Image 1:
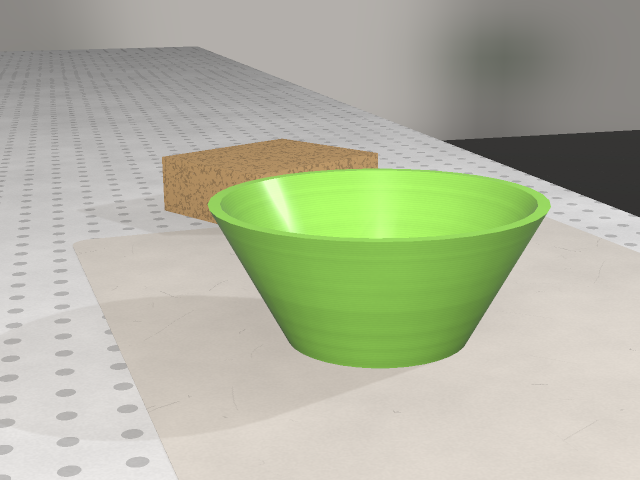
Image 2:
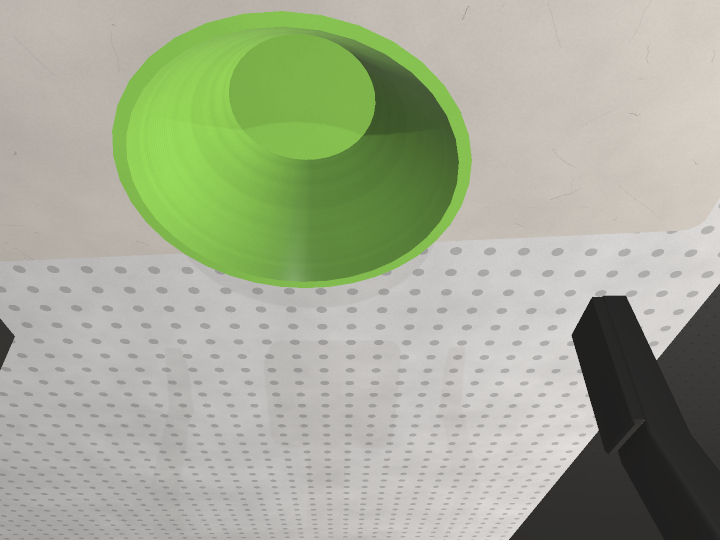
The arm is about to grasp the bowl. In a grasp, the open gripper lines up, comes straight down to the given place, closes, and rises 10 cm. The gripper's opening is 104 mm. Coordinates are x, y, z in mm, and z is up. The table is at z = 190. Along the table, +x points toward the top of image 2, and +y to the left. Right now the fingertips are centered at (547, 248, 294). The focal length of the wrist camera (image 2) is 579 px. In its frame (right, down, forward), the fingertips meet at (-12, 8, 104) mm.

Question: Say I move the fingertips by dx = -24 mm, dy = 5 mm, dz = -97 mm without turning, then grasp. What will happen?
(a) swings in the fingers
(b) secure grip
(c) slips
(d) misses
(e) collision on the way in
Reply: b

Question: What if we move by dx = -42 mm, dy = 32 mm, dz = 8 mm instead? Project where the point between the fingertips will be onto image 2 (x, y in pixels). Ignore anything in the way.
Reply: (168, 450)

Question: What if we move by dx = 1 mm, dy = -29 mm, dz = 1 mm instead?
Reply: (457, 317)

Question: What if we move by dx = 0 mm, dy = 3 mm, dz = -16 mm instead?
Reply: (283, 250)

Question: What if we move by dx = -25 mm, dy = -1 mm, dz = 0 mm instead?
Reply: (306, 382)

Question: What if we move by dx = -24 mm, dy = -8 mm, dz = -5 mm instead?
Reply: (339, 358)

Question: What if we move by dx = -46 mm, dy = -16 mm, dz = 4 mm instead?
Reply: (378, 441)

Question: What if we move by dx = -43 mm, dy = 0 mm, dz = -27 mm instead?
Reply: (313, 326)
